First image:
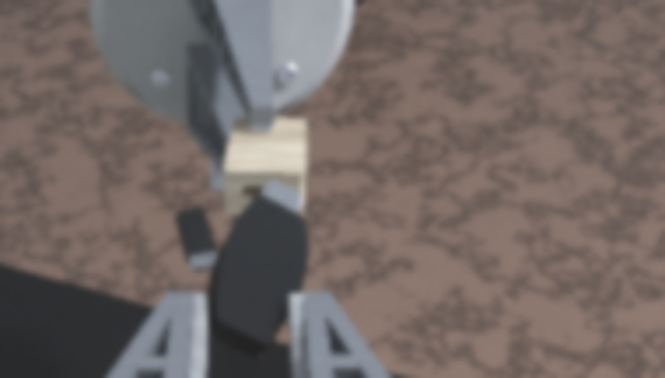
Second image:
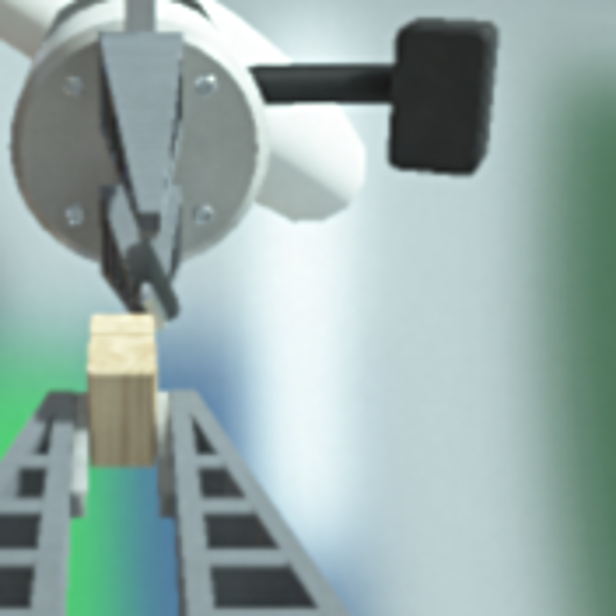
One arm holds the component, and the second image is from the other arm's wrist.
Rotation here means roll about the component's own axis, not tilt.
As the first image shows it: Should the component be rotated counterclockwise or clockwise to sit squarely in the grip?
Counterclockwise

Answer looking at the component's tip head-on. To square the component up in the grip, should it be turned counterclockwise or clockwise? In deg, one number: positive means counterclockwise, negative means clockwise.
-26
